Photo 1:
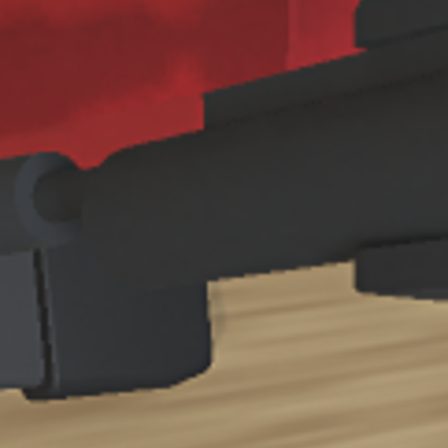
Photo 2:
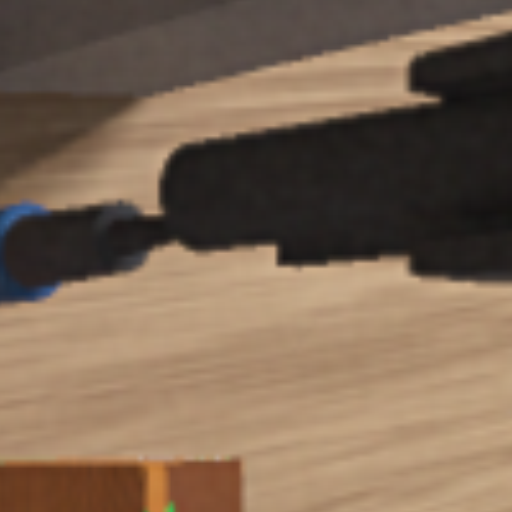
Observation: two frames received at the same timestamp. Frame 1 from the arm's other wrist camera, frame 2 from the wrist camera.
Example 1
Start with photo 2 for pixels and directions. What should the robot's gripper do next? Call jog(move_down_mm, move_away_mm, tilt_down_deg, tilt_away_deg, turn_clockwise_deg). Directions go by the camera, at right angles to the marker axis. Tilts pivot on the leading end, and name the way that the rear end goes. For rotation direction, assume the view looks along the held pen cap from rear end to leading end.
jog(2.6, -0.7, -1, -6, 0)
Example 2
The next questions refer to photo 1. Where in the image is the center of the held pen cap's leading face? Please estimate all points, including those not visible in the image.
(142, 218)
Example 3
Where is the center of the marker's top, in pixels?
(138, 183)
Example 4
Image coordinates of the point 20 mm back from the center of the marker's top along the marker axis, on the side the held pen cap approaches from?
(313, 152)
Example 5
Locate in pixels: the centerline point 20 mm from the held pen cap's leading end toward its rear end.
(294, 189)
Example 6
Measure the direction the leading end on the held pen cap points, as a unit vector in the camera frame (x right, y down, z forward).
[-0.60, -0.01, 0.80]
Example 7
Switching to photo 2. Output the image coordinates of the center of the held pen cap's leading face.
(196, 197)
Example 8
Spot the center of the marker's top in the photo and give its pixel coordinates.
(190, 226)
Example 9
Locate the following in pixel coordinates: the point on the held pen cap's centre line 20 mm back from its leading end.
(354, 175)
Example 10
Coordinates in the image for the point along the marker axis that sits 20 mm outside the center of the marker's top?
(331, 204)
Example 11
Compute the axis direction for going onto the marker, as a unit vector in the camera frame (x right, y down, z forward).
[-0.71, 0.00, 0.70]
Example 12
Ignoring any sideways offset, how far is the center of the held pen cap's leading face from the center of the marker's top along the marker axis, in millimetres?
0.7 mm
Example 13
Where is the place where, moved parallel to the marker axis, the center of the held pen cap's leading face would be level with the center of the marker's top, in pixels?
(192, 198)
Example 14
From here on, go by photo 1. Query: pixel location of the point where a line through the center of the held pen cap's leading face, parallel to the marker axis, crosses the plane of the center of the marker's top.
(136, 219)
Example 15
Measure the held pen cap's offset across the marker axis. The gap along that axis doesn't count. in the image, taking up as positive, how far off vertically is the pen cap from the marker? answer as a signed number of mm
-2.6 mm
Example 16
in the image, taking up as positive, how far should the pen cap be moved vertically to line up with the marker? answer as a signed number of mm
+2.6 mm
